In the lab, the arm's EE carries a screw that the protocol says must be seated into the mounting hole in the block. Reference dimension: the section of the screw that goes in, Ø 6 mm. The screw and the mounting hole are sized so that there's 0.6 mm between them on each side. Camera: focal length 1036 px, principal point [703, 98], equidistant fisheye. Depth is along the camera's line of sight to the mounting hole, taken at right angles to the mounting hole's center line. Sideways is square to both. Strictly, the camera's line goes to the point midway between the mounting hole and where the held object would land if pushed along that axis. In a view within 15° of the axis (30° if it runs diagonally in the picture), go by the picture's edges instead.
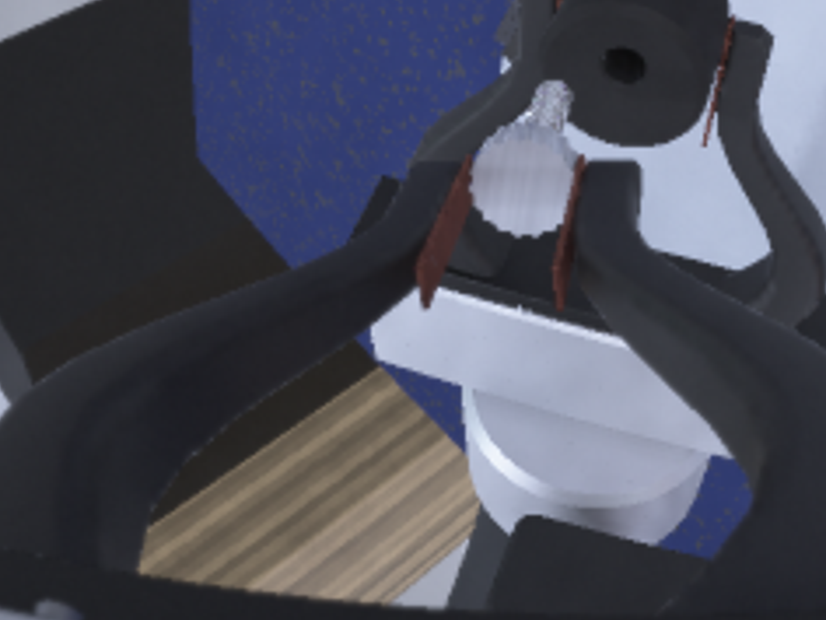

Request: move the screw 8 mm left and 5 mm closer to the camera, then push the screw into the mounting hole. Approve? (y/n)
No. That move goes the wrong way. Tilt the screw's tail end 3° left and 18° farther from the camera, pivoting on its tip. Shift the screw 8 mm right and 5 mm closer to the camera. Then guide it straight in.

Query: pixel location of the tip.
[553, 96]

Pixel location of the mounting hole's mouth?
[623, 67]

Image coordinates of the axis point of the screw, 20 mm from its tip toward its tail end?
[536, 147]

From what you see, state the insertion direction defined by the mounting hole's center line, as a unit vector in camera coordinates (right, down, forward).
[0.17, -0.58, 0.79]

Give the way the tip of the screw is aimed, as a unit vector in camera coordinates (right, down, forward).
[-0.01, -0.36, 0.93]

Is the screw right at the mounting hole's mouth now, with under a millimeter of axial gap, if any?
No

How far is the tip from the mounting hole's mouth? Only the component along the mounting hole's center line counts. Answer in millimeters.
8 mm

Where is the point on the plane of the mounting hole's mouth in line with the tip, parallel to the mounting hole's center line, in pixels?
[567, 69]

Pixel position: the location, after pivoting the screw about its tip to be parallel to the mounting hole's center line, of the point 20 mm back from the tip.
[514, 176]

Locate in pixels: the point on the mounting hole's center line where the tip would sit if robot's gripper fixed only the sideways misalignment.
[612, 94]
